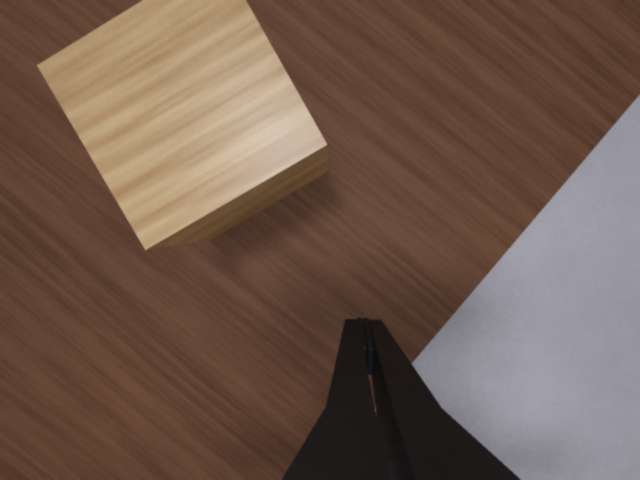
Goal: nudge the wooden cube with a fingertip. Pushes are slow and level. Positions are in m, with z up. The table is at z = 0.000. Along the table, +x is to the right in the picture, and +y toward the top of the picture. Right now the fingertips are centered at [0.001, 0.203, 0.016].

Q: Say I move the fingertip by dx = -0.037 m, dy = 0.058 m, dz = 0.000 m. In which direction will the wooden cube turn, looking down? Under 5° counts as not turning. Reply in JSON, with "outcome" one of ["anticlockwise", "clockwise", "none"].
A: {"outcome": "anticlockwise"}
